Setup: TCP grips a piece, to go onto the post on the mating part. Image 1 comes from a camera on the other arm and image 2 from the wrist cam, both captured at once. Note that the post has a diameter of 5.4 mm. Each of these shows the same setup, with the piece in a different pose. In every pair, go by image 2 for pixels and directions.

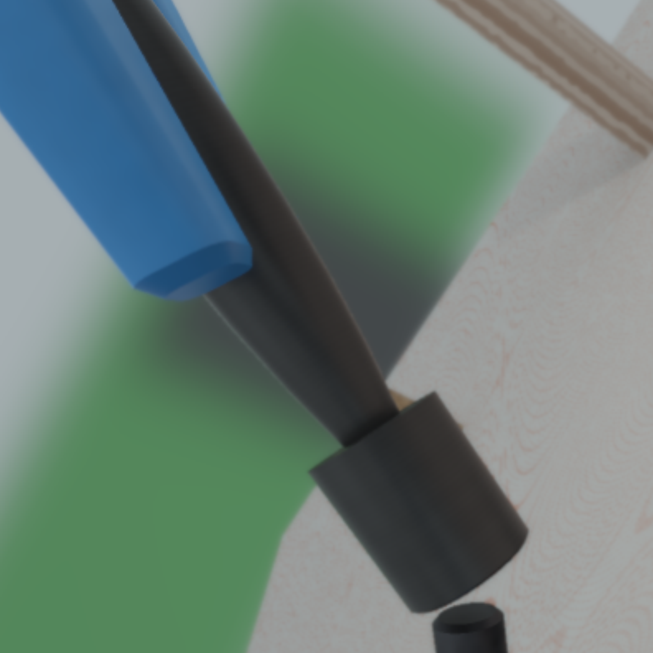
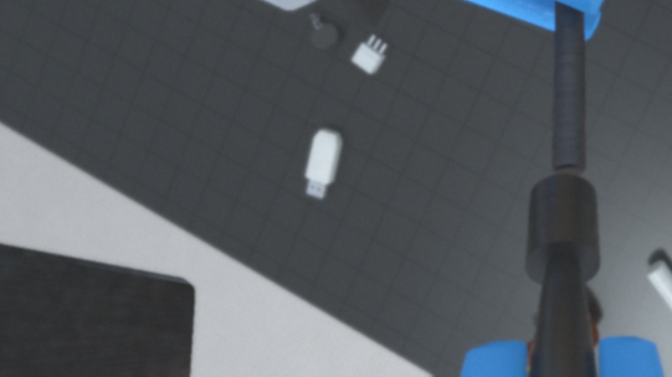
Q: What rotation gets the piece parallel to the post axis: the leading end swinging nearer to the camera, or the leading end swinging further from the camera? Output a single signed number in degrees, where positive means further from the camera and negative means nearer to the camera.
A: -27

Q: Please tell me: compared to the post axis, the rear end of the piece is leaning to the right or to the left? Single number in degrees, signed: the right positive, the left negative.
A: 0
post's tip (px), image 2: [569, 172]

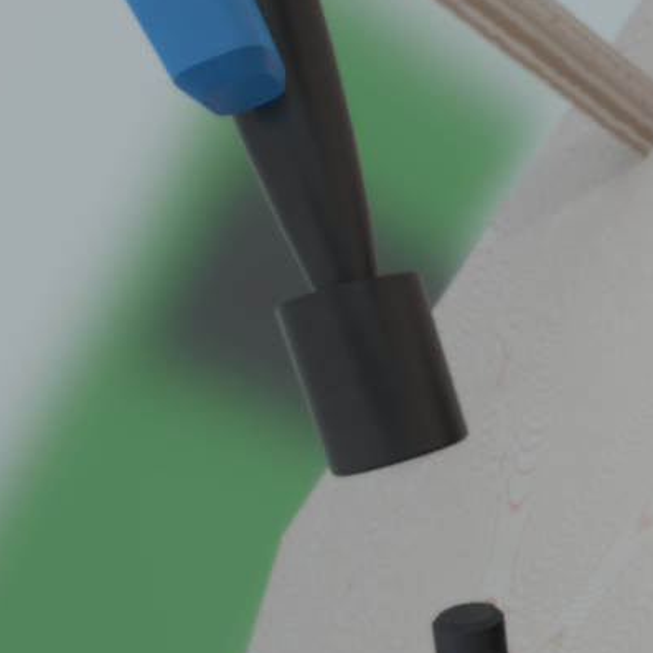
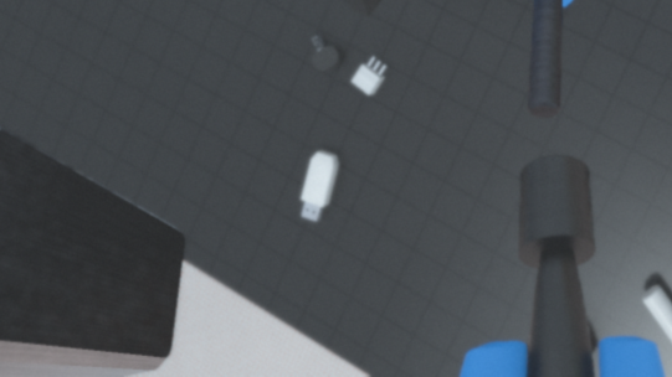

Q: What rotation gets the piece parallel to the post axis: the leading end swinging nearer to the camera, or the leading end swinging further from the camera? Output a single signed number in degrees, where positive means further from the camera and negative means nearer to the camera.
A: -11

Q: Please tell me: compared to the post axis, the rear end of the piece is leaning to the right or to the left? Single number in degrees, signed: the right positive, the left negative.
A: 3
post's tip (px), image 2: [543, 112]
